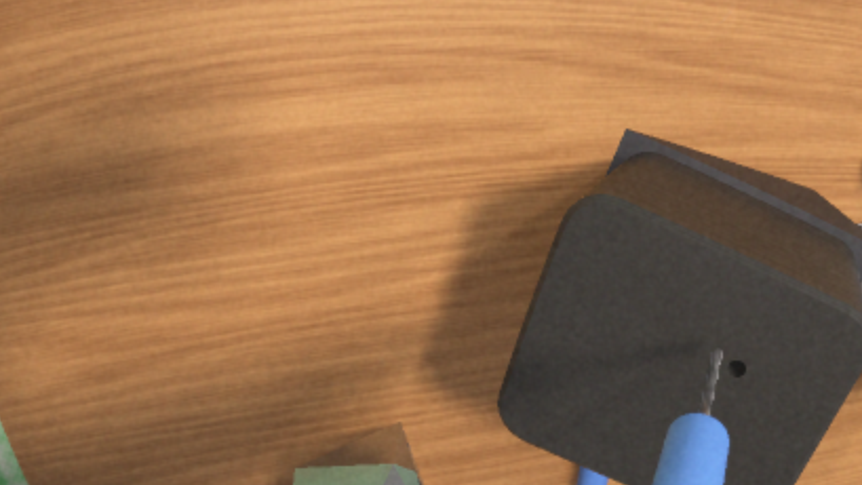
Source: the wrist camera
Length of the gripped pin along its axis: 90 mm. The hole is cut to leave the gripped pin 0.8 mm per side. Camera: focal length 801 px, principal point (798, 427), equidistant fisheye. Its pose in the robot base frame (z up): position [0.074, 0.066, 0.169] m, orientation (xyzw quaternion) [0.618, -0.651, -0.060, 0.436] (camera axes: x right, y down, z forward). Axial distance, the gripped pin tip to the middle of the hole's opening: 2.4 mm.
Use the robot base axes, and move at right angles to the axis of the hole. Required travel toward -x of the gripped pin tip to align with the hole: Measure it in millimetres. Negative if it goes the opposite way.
+4.7
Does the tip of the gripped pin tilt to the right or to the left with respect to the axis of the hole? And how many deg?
0°
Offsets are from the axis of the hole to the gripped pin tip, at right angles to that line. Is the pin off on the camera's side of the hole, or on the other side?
the camera's side
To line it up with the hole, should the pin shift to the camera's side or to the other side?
the other side
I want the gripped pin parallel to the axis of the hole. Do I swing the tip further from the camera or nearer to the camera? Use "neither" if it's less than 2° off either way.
neither
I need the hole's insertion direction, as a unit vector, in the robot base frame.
[-0.20, -0.51, -0.83]
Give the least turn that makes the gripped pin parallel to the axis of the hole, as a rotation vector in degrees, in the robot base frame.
[0, 0, 0]
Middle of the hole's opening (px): (736, 368)
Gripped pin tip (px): (718, 347)
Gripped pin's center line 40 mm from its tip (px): (693, 460)
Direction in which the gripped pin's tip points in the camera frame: [0.00, -0.48, 0.88]
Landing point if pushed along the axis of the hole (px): (719, 342)
